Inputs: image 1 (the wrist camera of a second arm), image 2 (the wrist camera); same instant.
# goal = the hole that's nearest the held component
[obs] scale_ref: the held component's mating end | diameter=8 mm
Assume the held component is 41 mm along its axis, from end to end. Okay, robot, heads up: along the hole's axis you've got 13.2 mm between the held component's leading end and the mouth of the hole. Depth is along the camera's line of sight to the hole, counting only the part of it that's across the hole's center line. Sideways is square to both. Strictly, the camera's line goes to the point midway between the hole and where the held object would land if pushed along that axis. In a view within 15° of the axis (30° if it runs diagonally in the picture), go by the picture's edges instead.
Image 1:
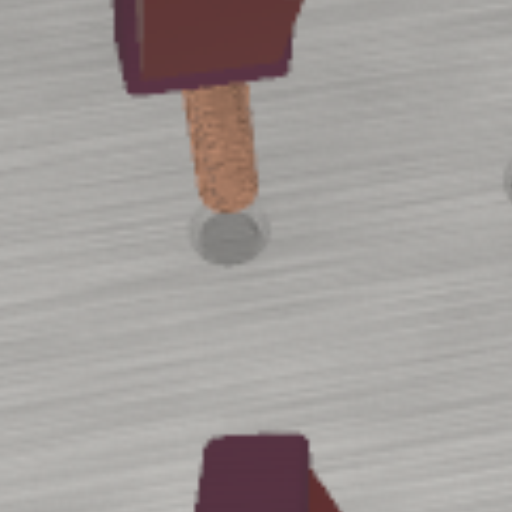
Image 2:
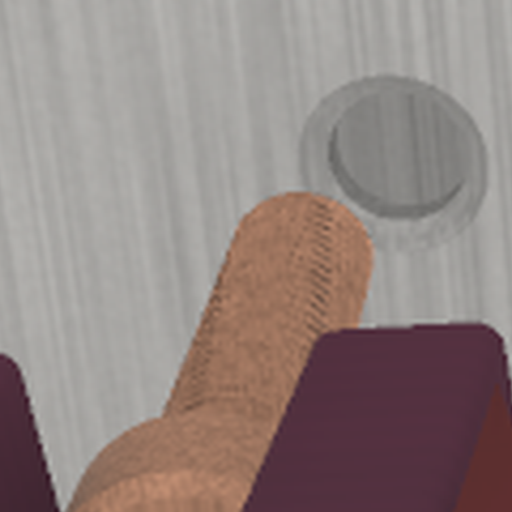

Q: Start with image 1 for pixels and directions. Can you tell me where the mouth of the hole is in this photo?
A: [229, 230]
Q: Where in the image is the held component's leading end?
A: [228, 190]
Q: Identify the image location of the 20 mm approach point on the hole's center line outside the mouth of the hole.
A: [218, 140]
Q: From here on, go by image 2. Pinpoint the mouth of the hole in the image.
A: [393, 165]
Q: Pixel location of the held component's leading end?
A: [303, 254]
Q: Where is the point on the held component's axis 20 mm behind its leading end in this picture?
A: [255, 404]
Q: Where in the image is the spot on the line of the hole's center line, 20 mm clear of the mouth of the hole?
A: [332, 294]
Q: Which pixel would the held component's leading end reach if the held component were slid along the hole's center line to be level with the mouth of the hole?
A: [345, 172]
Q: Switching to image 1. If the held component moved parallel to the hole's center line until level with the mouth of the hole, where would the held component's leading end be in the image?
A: [235, 247]
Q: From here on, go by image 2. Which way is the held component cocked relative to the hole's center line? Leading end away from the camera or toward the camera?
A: Away
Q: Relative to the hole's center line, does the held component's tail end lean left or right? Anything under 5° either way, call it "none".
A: none
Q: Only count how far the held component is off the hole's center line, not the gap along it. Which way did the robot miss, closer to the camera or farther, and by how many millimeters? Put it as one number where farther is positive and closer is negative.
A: +2 mm
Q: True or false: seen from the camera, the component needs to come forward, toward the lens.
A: True
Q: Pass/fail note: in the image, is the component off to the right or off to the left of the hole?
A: Off to the left
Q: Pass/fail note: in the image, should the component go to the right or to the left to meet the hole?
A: To the right
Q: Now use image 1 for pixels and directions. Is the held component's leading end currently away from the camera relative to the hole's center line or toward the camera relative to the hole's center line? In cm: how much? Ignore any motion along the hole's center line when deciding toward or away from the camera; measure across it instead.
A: 0.3 cm toward
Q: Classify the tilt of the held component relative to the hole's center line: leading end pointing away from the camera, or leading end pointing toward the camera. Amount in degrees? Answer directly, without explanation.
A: 4° toward
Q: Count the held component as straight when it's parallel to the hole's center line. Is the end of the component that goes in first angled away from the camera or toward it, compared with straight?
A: toward
